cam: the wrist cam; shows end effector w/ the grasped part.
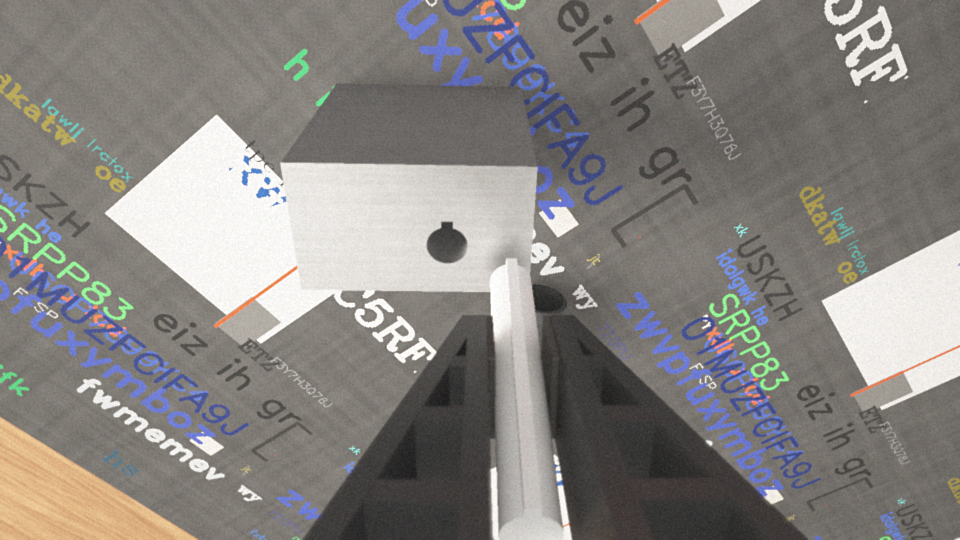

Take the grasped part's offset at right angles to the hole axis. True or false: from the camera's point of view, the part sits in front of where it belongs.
False
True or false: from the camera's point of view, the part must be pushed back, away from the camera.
False
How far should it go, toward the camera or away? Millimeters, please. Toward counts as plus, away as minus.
+6.6 mm
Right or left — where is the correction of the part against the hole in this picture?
Left
